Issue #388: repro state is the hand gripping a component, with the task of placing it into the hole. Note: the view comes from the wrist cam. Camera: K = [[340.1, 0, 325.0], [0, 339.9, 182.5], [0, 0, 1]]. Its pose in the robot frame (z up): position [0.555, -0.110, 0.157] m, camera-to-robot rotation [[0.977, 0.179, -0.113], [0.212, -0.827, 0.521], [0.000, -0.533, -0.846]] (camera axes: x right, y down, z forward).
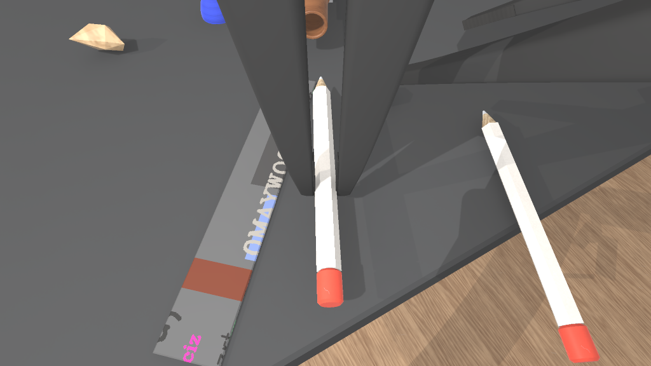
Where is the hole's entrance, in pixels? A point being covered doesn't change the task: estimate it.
(312, 25)

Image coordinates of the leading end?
(320, 77)

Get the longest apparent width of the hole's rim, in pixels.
24 px

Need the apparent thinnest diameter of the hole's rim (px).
22 px

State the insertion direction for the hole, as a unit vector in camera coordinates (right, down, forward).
[0.00, -0.85, 0.53]

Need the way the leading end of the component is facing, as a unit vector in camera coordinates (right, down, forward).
[-0.04, -0.83, 0.55]

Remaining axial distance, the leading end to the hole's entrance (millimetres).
35 mm

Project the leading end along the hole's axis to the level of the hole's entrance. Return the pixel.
(321, 37)

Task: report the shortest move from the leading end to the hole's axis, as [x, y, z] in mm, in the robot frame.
[-5.1, -1.1, 8.0]

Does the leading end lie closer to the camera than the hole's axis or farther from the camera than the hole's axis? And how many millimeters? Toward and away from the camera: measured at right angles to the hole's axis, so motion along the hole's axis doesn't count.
farther, 8 mm

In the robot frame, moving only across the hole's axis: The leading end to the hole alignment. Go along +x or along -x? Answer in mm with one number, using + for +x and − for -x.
-5

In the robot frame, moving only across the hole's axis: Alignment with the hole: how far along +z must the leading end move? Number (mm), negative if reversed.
8

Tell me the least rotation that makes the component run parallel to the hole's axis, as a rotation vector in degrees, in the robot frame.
[1, 0, -2]

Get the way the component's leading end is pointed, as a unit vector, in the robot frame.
[-0.25, 0.97, -0.02]

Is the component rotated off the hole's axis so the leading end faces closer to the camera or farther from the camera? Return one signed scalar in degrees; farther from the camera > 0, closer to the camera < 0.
1

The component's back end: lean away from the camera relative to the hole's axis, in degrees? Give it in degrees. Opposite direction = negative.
-1

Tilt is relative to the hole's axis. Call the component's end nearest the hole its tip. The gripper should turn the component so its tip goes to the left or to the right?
So the tip goes to the right.

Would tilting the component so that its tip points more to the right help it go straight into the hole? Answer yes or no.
yes
